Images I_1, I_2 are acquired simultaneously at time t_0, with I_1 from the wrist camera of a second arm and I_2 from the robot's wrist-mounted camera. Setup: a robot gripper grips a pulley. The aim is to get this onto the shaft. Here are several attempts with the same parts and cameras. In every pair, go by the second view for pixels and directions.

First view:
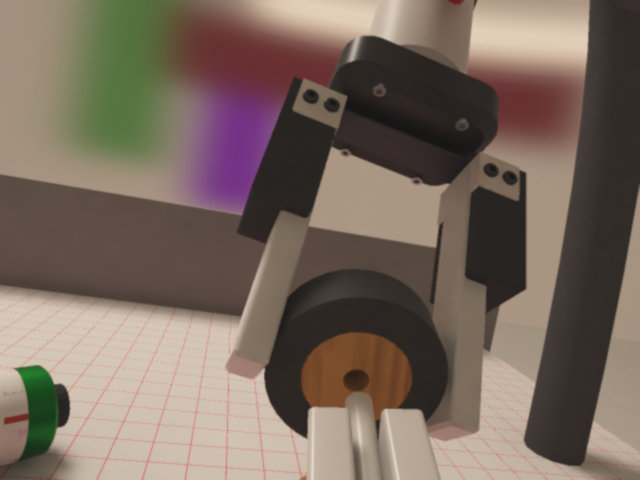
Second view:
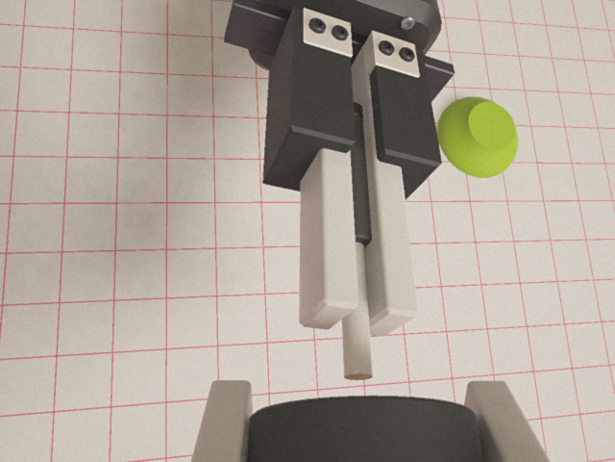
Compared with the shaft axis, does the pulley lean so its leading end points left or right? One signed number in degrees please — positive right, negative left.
0.0
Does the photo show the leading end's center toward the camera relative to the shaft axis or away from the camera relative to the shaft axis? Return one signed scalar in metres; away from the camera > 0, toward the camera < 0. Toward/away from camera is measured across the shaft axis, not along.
0.000
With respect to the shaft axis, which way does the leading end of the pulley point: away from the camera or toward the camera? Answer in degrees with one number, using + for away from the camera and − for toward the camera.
0.0
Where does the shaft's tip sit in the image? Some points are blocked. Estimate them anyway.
[358, 377]

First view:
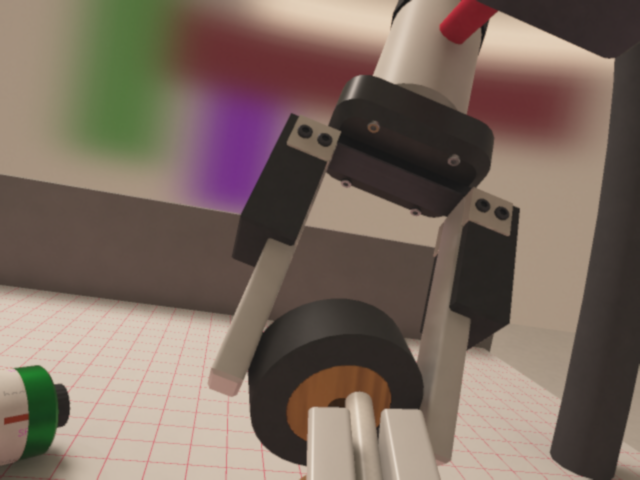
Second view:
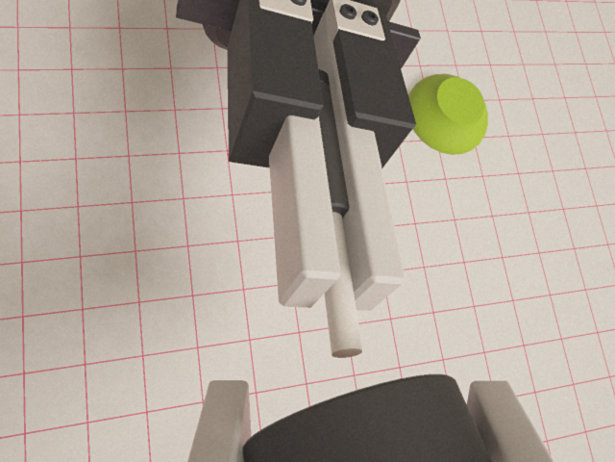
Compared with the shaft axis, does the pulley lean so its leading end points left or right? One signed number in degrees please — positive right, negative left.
-10.7
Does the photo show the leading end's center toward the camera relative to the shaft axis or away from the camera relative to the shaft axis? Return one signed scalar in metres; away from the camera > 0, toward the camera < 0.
0.012
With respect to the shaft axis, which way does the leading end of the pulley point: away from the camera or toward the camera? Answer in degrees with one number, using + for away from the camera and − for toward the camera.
0.1
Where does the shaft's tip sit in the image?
[346, 353]
